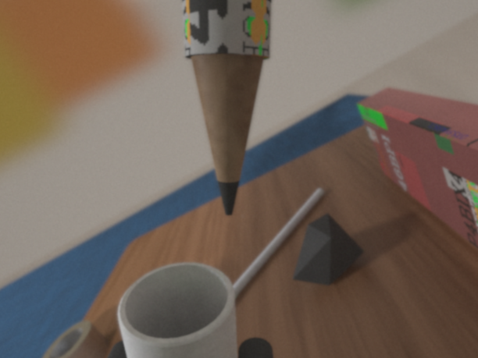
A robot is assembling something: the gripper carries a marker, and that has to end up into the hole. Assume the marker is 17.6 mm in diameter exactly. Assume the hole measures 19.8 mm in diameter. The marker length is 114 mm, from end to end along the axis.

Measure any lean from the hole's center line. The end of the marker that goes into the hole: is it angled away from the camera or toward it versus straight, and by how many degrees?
Toward the camera, 6°
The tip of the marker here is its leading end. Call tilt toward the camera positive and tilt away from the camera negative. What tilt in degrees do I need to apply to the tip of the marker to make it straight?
-6°
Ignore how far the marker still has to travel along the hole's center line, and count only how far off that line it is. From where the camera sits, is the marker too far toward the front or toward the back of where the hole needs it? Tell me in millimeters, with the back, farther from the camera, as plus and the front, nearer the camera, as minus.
+16.3 mm
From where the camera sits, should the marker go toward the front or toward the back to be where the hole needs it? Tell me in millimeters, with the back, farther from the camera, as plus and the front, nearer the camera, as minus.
-16.3 mm
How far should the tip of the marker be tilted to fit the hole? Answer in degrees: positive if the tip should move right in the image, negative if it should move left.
+3°
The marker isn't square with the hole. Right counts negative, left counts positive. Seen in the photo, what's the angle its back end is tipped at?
-3°
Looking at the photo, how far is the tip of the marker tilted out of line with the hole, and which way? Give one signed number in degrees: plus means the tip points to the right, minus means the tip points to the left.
-3°
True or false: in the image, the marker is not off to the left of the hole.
True
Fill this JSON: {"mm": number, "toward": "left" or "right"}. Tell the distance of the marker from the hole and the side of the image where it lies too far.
{"mm": 12.3, "toward": "right"}
